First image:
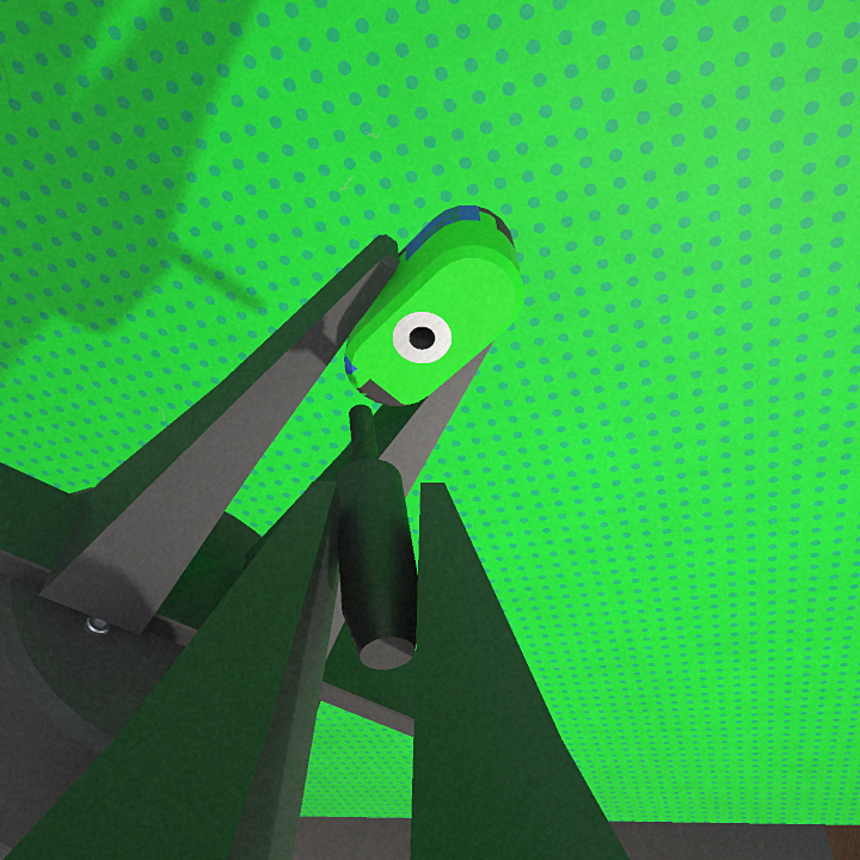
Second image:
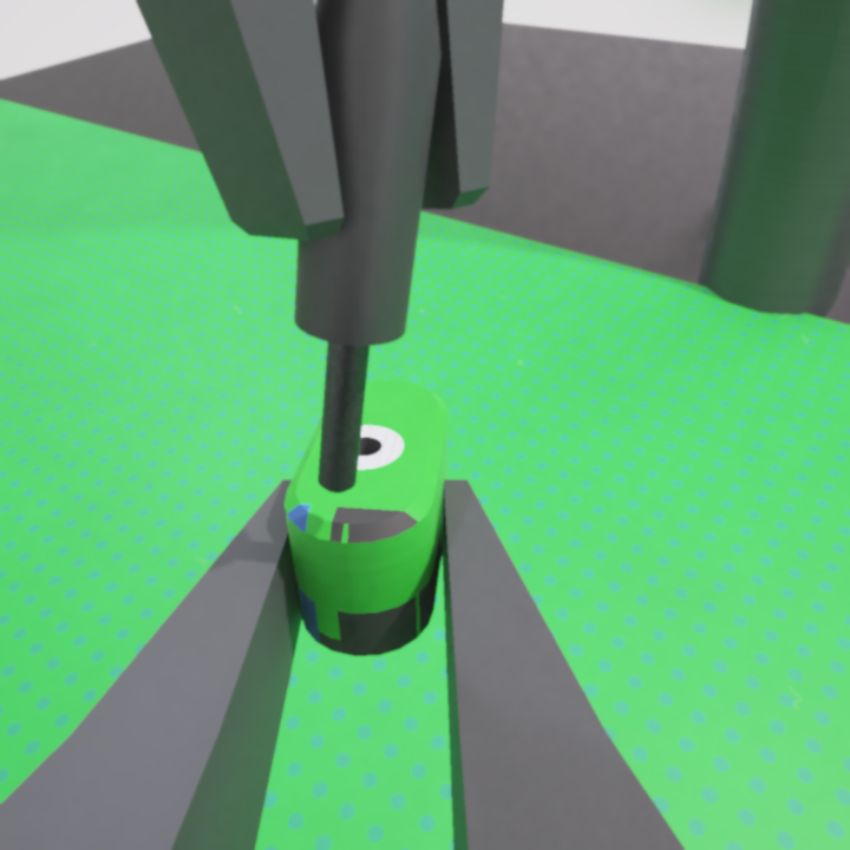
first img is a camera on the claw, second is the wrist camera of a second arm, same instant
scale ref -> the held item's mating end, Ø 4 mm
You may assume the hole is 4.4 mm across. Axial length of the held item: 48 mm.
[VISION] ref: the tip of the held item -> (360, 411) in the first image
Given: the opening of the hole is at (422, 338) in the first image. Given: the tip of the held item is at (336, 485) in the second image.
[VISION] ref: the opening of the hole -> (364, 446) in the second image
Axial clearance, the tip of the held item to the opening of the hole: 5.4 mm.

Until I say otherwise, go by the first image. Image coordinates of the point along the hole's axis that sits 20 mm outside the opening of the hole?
(420, 406)
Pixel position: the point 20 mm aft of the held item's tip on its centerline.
(369, 493)
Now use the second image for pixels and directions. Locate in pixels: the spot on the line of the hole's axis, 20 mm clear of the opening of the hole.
(354, 297)
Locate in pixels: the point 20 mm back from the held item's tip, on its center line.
(352, 302)
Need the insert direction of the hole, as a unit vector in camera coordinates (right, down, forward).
[0.01, 0.85, 0.53]
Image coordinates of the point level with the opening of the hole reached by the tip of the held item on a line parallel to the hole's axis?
(340, 526)
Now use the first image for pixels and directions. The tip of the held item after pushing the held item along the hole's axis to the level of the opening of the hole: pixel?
(362, 393)
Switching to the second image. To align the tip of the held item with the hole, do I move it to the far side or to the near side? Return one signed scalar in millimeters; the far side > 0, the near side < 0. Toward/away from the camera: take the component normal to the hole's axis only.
15
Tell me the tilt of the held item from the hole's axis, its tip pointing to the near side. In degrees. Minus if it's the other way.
2
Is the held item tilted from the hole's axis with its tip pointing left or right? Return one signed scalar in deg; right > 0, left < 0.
-9
